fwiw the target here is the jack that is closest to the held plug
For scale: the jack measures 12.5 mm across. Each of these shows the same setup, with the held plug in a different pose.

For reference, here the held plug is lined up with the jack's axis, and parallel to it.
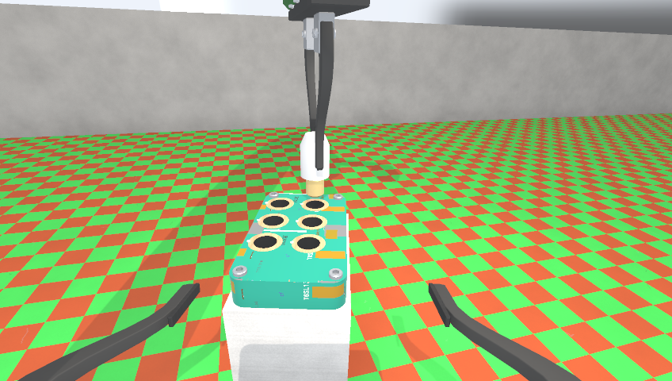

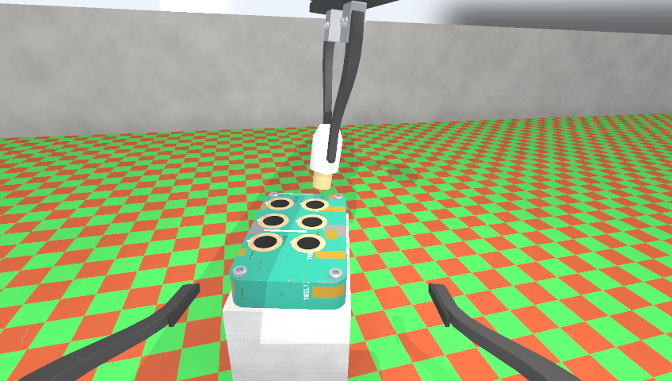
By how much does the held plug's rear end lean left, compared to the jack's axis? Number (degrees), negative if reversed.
-7
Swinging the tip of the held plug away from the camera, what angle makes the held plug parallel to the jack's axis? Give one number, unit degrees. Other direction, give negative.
1
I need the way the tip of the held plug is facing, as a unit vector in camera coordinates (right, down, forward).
[-0.14, 0.91, 0.39]
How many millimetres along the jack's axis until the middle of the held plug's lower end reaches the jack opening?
12.2 mm

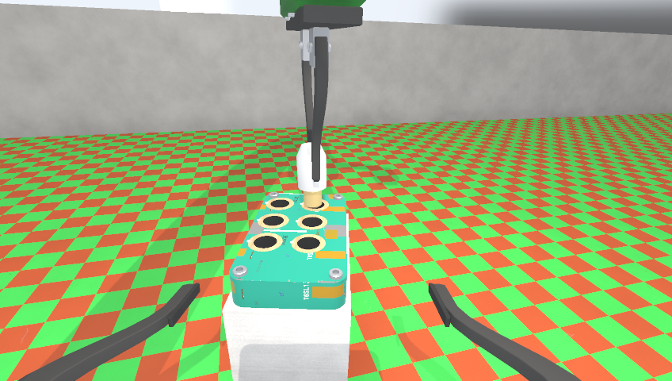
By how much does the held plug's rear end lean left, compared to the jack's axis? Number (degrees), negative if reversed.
2
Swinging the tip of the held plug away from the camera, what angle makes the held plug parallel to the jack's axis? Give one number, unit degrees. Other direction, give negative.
1
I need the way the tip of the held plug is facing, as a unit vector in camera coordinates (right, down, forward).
[0.00, 0.91, 0.41]
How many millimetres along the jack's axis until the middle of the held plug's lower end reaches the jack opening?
0.8 mm

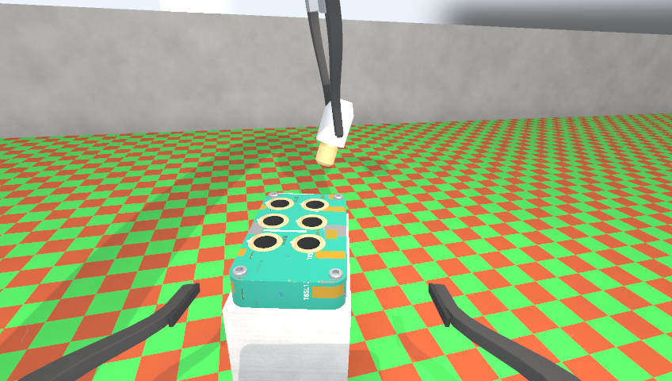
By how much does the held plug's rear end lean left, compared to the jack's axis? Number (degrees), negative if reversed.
-17
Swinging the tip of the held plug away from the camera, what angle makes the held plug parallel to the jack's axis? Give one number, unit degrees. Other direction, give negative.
10
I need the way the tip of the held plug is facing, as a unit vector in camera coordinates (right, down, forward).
[-0.30, 0.93, 0.22]
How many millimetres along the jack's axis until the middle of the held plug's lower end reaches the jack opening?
28.6 mm
